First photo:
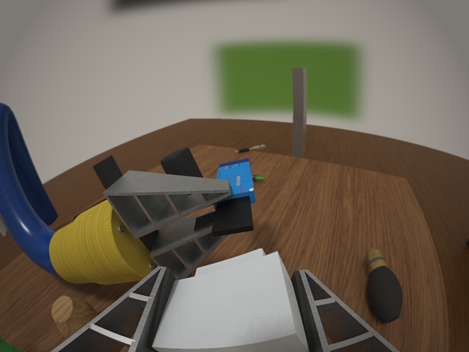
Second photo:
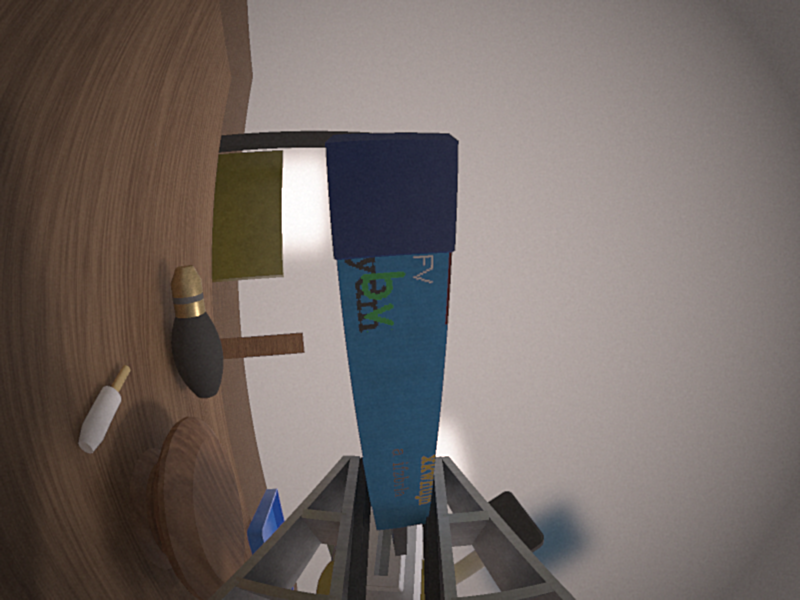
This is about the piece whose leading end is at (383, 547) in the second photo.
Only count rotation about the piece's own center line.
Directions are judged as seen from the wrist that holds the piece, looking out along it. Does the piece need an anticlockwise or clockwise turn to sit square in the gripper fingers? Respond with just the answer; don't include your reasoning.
Clockwise

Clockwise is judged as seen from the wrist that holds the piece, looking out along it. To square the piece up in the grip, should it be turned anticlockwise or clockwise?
Clockwise

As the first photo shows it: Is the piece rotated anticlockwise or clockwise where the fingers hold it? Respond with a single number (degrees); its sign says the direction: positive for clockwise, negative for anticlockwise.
-26

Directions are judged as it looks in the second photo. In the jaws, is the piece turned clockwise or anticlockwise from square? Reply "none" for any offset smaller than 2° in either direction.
Clockwise
